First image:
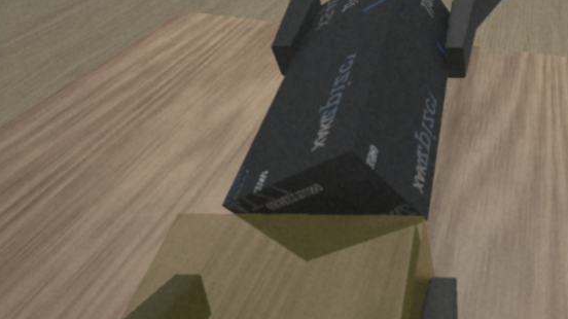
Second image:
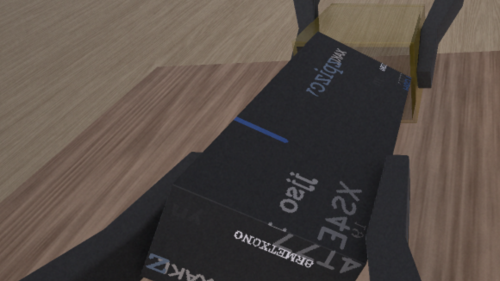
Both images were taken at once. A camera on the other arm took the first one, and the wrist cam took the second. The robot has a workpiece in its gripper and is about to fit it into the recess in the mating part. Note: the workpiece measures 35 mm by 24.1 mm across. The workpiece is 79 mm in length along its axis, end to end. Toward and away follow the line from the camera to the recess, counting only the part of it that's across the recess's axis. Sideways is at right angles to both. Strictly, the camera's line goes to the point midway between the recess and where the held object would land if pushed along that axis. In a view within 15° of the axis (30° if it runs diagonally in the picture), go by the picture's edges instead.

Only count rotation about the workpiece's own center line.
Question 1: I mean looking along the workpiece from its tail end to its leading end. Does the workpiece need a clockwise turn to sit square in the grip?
no
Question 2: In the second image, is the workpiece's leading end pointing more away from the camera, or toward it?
away
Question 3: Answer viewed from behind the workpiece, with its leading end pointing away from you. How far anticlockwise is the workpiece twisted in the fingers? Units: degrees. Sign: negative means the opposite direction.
-29
